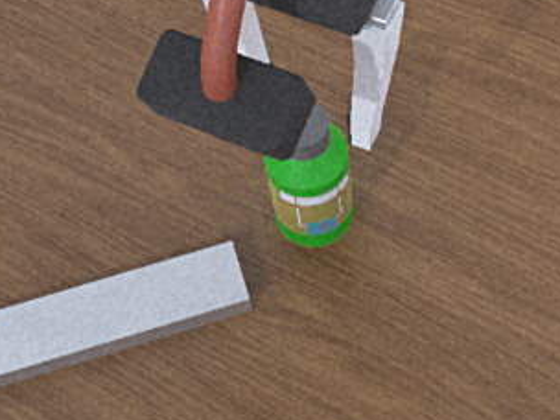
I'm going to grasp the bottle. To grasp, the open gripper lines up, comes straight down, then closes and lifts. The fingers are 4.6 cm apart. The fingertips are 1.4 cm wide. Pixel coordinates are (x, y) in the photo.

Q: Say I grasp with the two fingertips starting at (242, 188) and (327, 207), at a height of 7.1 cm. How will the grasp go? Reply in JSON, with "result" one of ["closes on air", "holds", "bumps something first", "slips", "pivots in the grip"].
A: {"result": "closes on air"}
